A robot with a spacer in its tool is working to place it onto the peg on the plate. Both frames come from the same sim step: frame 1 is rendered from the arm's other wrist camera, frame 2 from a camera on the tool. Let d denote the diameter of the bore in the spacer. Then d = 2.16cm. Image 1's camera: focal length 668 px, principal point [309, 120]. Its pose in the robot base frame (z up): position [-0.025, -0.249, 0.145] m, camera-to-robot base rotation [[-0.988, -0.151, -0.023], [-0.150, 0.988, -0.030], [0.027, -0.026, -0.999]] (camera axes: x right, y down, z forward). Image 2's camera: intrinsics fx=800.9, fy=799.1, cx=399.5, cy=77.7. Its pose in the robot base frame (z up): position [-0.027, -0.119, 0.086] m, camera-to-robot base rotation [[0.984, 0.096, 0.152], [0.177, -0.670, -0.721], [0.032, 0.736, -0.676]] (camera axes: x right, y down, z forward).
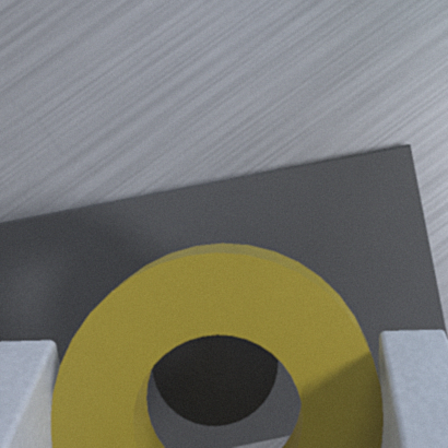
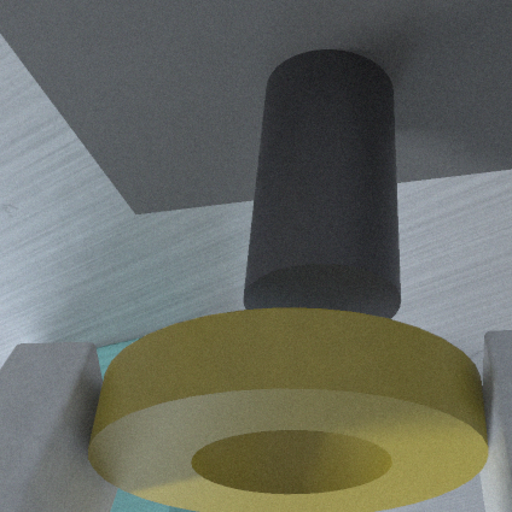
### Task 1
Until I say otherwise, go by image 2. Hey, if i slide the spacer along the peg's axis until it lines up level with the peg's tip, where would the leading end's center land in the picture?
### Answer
[301, 300]
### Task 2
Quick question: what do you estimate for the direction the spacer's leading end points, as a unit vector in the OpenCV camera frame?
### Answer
[-0.03, -0.74, 0.68]
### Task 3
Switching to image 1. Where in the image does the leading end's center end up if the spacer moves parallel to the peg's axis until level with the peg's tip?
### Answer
[231, 367]
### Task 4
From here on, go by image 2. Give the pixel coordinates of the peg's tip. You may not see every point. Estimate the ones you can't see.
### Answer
[322, 303]
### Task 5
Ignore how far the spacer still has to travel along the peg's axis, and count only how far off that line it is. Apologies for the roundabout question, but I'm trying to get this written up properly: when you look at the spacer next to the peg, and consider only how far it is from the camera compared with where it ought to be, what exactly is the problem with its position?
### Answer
It's too close to the camera
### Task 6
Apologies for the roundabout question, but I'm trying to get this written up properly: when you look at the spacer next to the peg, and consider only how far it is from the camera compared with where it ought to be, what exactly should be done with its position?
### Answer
Move it farther from the camera
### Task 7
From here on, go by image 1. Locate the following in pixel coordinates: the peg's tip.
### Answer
[215, 362]
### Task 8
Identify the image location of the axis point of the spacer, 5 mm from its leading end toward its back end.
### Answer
[220, 410]
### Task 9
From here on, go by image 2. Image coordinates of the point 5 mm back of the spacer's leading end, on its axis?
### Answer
[294, 437]
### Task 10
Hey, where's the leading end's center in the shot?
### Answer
[296, 392]
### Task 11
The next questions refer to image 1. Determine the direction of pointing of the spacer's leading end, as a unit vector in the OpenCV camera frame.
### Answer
[-0.03, 0.03, 1.00]
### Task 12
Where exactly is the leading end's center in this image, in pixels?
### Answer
[224, 395]
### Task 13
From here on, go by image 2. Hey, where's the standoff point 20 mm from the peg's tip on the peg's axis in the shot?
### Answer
[316, 472]
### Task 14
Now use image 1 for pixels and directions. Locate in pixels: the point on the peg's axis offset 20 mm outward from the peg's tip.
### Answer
[197, 415]
